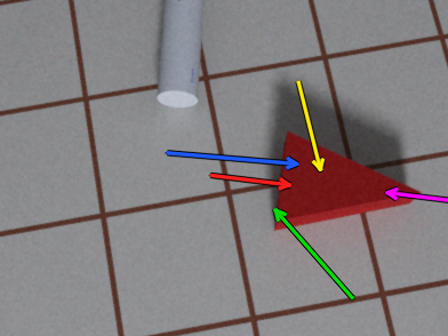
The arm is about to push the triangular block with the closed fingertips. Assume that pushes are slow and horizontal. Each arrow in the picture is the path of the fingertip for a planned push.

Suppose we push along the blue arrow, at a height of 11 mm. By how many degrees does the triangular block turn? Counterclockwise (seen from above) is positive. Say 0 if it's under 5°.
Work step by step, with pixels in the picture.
The push goes from (167, 152) to (296, 163).
In the picture, it goes mostly right.
The center of mass is at (325, 187).
The push's line passes above the center of mass.
Pushing right, above the center of mass, turns it clockwise.
Answer: -15
